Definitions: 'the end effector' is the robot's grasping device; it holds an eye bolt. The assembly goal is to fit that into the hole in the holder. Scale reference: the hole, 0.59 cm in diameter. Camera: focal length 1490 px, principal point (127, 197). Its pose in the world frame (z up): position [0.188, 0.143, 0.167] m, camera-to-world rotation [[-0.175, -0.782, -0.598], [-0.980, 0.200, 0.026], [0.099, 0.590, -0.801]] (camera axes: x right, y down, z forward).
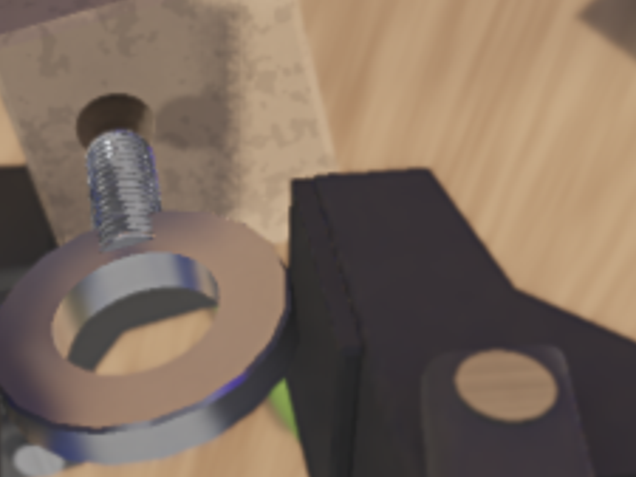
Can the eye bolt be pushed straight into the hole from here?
Yes. It's lined up and straight, so slide it straight in.

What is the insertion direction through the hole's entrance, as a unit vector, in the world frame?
[0.00, -0.02, -1.00]

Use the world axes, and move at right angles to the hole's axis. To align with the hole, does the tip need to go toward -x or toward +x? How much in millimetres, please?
0.0 mm

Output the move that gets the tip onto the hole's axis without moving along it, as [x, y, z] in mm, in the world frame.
[0.0, 0.0, 0.0]

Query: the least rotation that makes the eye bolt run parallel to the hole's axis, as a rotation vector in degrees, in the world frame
[0, 0, 0]

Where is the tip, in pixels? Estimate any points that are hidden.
(119, 157)

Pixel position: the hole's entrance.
(115, 126)

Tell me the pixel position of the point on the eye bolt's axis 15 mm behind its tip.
(137, 292)

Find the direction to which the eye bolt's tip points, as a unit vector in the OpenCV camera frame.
[-0.08, -0.59, 0.80]

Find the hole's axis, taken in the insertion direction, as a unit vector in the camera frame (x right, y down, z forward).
[-0.08, -0.59, 0.80]

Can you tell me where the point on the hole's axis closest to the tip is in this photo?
(119, 157)

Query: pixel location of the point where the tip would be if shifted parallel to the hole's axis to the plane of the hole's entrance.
(115, 126)

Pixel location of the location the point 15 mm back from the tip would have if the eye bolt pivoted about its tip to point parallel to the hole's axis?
(137, 292)

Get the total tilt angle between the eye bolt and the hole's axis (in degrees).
0
